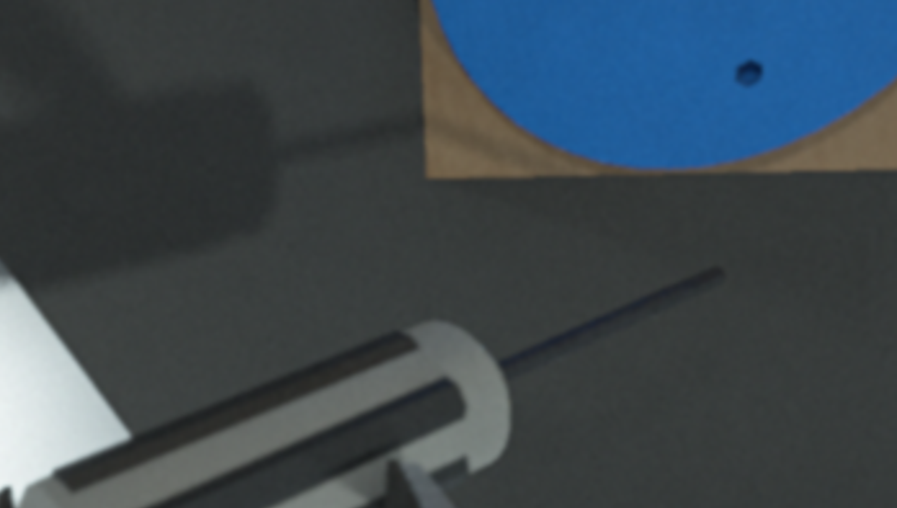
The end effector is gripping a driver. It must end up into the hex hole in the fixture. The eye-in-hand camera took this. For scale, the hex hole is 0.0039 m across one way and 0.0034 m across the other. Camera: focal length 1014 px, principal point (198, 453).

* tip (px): (717, 275)
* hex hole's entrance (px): (748, 73)
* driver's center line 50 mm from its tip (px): (476, 383)
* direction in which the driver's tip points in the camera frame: [0.84, -0.36, 0.40]

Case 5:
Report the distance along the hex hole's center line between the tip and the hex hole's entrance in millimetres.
Unclear from nearly end-on: about 2 to 20 mm. A side view would help.
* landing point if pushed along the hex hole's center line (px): (720, 264)

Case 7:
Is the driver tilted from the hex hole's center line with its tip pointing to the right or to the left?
right

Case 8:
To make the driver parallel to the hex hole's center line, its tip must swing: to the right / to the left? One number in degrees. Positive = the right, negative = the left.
-31

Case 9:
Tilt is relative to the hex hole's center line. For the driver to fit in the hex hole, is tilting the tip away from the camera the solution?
Yes

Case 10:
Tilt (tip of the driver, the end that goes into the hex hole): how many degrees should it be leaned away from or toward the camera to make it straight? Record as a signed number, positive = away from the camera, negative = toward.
3°

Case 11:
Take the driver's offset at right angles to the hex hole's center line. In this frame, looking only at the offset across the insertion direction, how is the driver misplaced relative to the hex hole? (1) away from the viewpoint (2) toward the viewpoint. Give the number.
1

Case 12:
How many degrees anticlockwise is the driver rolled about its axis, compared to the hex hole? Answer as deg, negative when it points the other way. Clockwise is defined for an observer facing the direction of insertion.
-6
